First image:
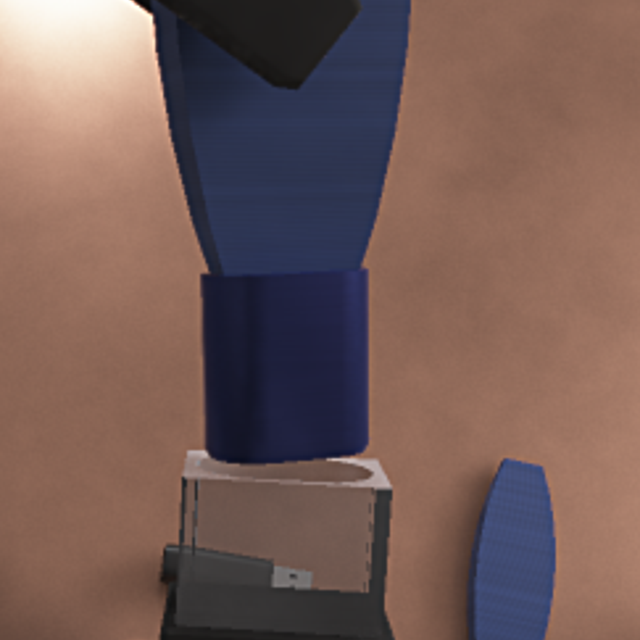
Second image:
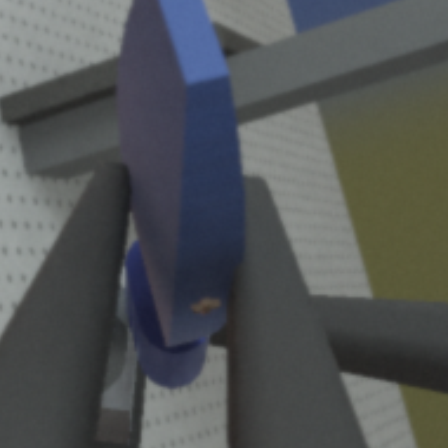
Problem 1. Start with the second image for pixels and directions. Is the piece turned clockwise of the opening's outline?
No.
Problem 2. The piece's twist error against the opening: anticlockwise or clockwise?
The twist error is anticlockwise.
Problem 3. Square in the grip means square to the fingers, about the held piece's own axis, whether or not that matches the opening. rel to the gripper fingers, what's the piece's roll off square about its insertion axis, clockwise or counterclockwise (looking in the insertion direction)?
counterclockwise
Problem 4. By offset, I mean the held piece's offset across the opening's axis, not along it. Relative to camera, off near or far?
Near
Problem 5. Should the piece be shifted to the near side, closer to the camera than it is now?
No
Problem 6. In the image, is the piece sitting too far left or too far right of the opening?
Right
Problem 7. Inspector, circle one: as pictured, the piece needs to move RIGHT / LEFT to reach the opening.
Left
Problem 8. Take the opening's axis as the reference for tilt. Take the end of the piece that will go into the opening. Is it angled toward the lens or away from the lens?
Away from the lens
